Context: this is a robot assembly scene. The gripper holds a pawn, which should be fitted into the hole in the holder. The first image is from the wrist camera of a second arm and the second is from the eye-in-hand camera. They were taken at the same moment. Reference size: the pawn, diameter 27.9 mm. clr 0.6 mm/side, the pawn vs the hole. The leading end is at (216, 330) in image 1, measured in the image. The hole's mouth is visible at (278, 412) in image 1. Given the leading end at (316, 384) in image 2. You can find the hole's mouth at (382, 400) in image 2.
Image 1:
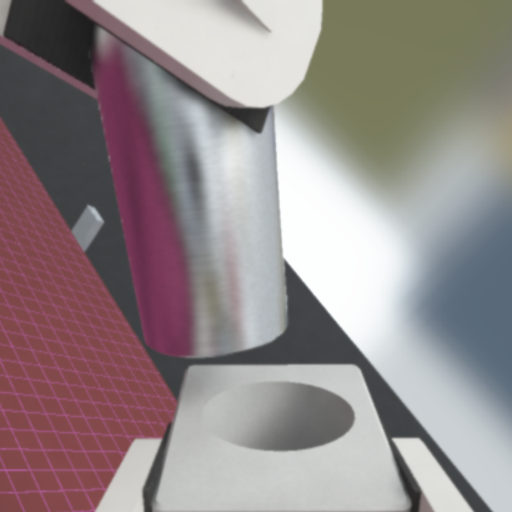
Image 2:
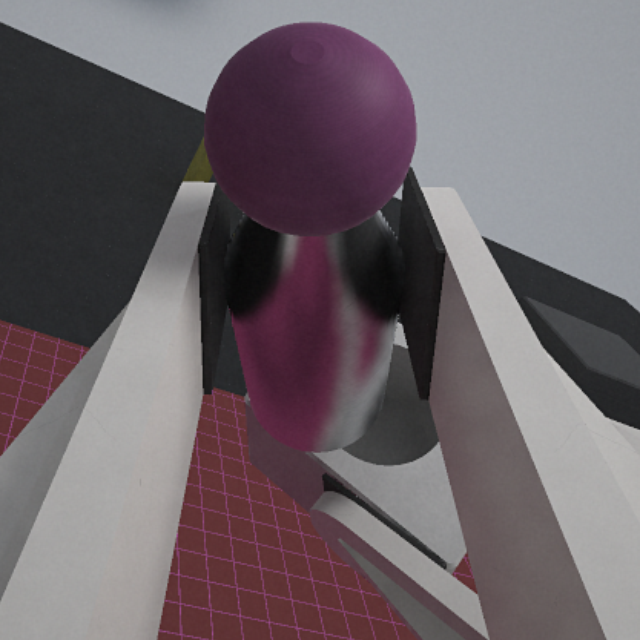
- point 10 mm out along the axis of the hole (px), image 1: (279, 363)
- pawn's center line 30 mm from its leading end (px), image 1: (194, 160)
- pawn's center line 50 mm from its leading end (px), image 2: (312, 254)
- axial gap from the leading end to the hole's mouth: 12.8 mm
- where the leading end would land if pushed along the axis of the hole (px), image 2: (313, 411)
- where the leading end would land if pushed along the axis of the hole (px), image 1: (218, 390)
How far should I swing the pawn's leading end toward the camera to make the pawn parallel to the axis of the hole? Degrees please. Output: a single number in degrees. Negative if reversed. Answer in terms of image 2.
4.7
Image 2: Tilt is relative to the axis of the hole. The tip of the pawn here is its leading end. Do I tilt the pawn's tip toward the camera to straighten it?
Yes.
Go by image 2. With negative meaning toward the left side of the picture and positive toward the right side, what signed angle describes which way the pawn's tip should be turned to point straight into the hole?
-2.0°
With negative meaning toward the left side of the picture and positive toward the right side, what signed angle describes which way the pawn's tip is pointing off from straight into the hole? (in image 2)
+2.0°
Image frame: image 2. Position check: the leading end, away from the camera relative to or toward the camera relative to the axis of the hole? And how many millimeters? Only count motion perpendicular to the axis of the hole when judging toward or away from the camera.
toward, 5.8 mm
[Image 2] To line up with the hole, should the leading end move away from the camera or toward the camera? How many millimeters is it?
away, 5.8 mm
